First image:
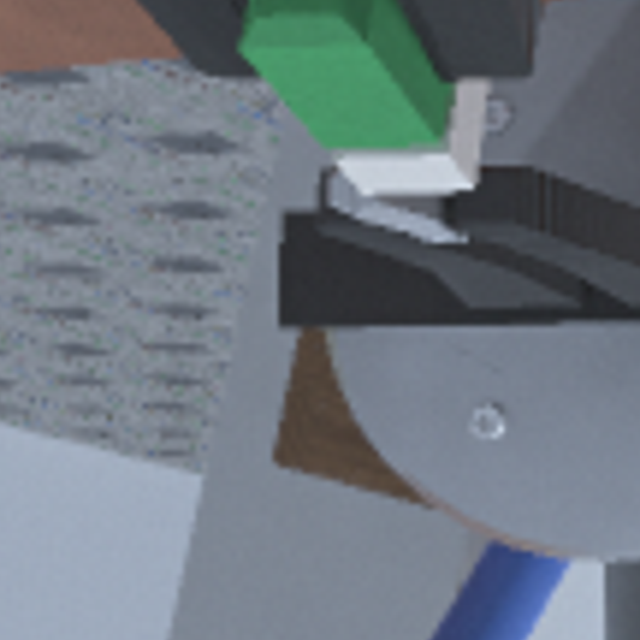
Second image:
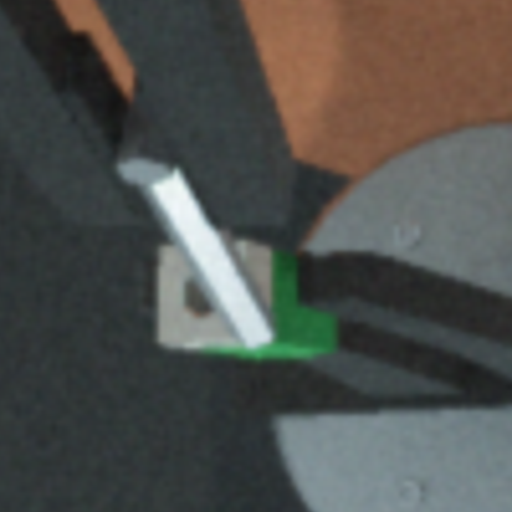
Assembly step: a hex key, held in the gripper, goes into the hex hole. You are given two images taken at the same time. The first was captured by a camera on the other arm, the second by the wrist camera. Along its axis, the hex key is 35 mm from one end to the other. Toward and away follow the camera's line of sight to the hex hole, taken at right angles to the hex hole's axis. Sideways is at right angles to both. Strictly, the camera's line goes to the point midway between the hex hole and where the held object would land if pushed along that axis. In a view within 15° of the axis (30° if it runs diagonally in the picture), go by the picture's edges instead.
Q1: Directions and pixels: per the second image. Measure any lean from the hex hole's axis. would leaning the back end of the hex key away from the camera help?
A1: yes
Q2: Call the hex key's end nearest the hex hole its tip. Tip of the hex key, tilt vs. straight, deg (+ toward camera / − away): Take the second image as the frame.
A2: -4°
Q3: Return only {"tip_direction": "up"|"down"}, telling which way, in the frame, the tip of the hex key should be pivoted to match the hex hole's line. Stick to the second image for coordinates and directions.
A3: {"tip_direction": "up"}
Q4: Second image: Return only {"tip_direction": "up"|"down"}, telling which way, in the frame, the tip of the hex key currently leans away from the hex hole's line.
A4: {"tip_direction": "down"}
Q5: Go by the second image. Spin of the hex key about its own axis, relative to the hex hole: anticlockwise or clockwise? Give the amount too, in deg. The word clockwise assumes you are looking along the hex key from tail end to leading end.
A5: Clockwise, 1°
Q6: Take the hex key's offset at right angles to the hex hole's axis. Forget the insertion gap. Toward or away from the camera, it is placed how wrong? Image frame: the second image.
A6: Too much toward the camera
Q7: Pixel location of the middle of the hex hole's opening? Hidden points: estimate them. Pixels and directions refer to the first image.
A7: [426, 136]
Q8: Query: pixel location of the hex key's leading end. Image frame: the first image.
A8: [353, 188]
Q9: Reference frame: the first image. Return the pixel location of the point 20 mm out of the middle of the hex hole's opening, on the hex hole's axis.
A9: [505, 242]
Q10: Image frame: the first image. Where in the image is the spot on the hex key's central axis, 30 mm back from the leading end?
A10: [436, 216]
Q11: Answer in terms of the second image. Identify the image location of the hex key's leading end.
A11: [254, 328]
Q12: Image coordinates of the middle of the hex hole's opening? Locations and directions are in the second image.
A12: [202, 292]
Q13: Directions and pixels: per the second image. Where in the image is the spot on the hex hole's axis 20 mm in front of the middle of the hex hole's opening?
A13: [97, 270]
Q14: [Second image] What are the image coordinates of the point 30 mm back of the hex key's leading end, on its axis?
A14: [161, 168]
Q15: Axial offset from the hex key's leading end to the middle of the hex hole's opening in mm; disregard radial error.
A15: 0.7 mm
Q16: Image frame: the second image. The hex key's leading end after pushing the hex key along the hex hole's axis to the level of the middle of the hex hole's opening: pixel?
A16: [257, 329]
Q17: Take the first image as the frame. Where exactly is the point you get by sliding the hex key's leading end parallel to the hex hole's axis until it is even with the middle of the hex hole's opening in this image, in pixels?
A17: [349, 184]
